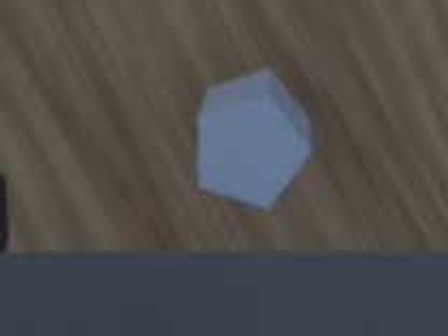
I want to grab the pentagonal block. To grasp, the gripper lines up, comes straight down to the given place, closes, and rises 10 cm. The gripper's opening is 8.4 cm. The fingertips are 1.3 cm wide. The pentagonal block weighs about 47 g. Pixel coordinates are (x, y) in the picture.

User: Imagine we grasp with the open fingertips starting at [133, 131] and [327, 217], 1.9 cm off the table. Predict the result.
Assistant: It's held firmly, and lifts cleanly.
